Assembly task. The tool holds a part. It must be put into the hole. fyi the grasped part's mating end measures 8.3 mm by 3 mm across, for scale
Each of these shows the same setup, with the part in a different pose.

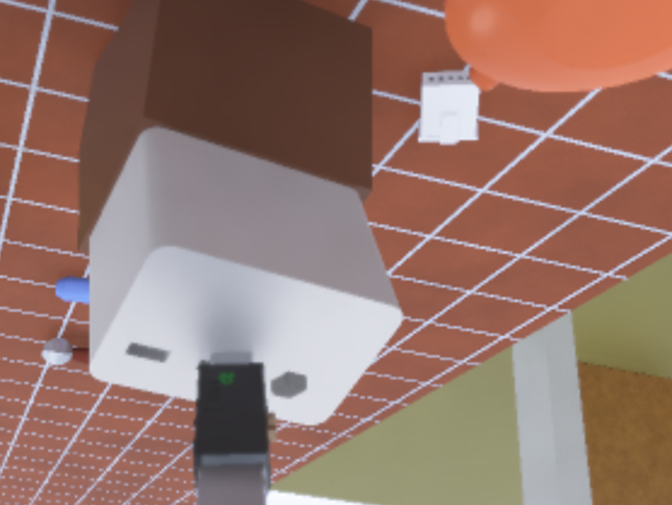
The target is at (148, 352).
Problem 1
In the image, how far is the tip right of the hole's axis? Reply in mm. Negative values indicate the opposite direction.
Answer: +16.6

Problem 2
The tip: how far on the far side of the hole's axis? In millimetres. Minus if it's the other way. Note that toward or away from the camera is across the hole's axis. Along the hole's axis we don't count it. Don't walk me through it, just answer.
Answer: +3.5
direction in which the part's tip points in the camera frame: [0.00, -0.28, 0.96]

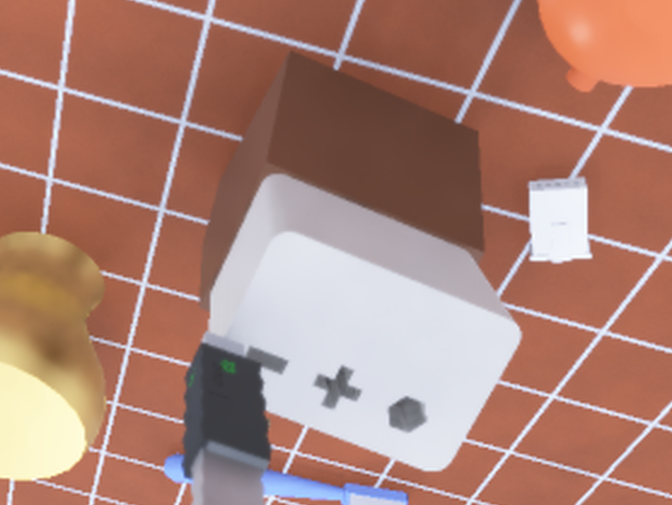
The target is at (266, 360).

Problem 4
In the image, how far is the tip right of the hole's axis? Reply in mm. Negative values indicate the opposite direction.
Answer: -8.7

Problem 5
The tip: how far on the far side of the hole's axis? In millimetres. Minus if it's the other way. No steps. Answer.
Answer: -4.8
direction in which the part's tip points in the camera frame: [-0.03, -0.33, 0.94]

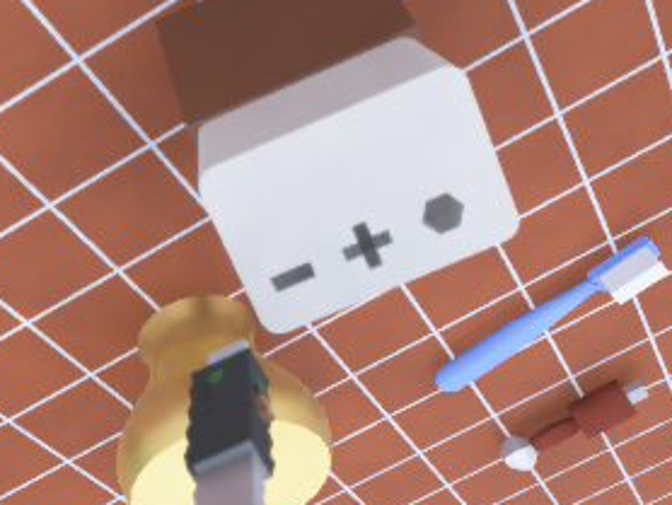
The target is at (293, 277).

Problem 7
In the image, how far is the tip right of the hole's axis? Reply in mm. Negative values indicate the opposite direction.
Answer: -14.9

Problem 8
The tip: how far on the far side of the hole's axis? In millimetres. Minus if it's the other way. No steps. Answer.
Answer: +12.9
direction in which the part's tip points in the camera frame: [0.00, -0.30, 0.95]

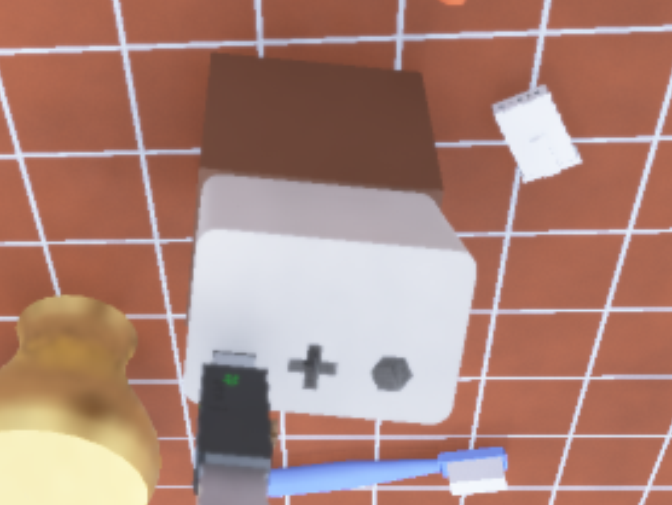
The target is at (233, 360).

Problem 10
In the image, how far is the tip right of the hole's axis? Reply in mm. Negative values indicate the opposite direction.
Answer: -0.1

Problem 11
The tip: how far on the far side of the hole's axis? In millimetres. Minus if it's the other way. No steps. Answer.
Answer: +0.1
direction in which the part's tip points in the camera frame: [0.00, -0.27, 0.96]

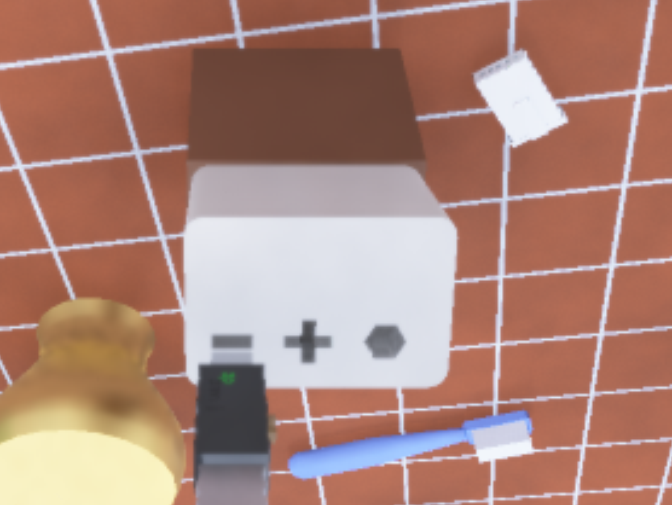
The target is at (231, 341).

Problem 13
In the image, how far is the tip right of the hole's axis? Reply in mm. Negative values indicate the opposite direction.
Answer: 0.0

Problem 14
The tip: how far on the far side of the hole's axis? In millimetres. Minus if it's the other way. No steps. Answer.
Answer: 0.0
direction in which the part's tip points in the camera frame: [0.00, -0.28, 0.96]

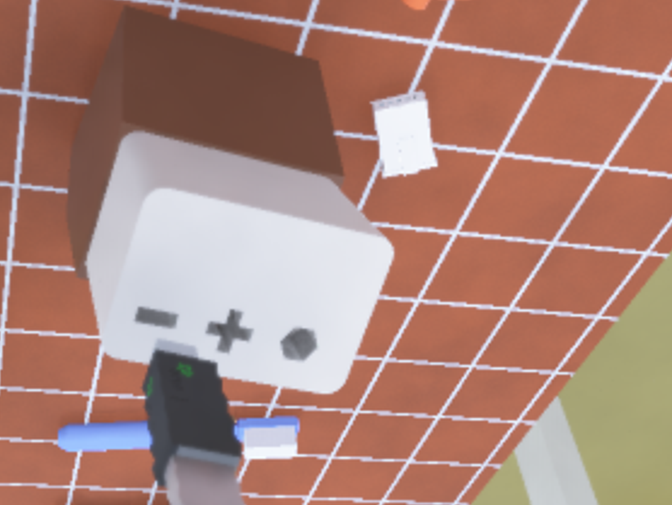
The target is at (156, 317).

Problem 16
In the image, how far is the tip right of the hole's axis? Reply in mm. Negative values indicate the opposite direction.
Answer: +1.4

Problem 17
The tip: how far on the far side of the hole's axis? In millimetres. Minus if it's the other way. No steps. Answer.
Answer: +4.5
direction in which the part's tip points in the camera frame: [-0.16, -0.32, 0.94]
